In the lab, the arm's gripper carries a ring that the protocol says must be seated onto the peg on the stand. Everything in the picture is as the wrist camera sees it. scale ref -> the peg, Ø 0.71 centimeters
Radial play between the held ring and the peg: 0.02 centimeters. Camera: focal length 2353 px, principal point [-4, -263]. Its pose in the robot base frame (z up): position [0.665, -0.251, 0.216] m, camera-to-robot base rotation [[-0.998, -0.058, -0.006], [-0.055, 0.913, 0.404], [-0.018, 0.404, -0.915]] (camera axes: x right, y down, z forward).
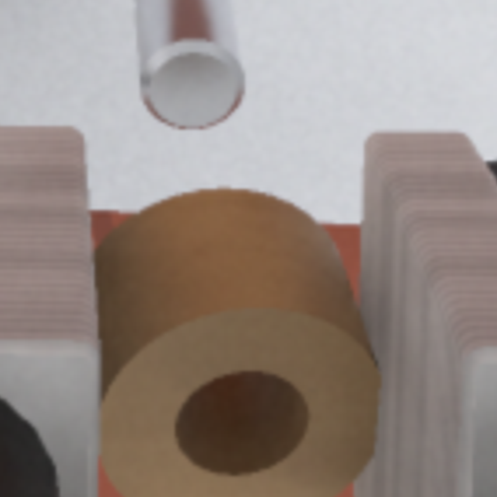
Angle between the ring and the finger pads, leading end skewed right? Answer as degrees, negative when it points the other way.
-6
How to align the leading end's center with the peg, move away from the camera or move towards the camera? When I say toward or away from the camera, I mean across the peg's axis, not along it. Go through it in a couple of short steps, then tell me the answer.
Leading end at [209, 295], peg at [193, 90]
Gap along the axis ≈ 18.7 mm
Pushed straight on, it lands at [191, 122]
Its miss has a component of 31.9 px away from the camera
Scale that way ≈ 12.72 px/mm
Offset = 31.9 / 12.72 = 2.5 mm
So: towards
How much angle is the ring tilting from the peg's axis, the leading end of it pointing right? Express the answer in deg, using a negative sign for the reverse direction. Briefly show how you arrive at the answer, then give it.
Leading end at [209, 295]
10 mm back along its center line: [239, 412]
If it were straight, that would be at [221, 406]
The difference has a component of 17.5 px right
At about 17.9 px/mm, that's 17.5 / 17.9 = 1.0 mm
Its tail end leans asin(1.0 / 10) = 6° that way, so its leading end points left
So: -6
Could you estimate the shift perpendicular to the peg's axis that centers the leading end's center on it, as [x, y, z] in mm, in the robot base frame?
[0.1, -2.5, 0.0]
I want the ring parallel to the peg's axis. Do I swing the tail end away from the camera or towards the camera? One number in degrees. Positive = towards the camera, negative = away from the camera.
3
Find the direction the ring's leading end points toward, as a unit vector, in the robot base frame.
[0.11, -0.04, -0.99]
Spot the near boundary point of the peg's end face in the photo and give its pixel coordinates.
[189, 53]
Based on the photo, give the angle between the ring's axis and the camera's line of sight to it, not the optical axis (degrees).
41
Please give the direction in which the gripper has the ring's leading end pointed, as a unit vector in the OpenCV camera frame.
[-0.09, -0.44, 0.89]
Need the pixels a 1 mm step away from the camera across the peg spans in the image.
12.8
